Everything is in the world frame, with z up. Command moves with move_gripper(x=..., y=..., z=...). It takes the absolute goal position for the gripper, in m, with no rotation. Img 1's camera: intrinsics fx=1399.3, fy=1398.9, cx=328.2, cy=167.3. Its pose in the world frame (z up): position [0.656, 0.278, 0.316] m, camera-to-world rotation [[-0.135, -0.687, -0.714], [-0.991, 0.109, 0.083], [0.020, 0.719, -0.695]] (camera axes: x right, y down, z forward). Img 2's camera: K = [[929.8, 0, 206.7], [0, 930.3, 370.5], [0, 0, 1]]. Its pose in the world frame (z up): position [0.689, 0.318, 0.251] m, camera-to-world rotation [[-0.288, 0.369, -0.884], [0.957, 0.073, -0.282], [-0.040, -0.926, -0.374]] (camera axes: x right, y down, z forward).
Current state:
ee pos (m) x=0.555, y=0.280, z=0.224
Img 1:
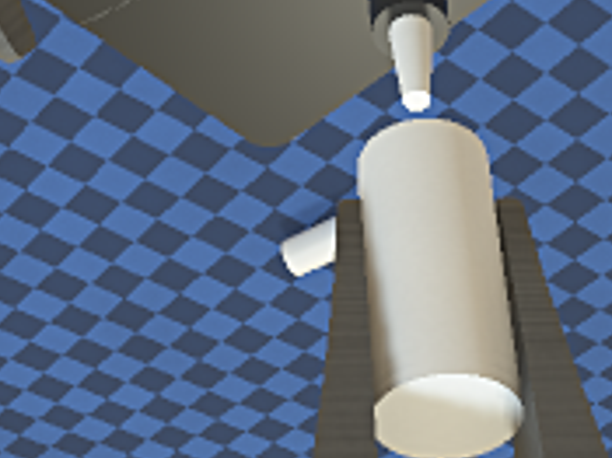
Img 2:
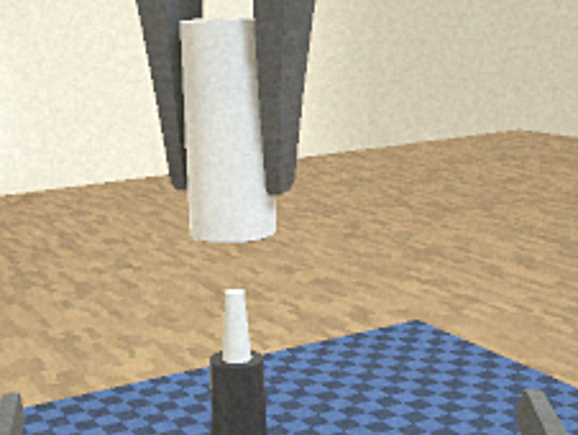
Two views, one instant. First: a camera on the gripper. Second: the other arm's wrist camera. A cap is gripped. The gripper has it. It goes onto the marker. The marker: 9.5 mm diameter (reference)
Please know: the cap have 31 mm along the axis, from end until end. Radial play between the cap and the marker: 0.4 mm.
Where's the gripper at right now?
x=0.555, y=0.280, z=0.224
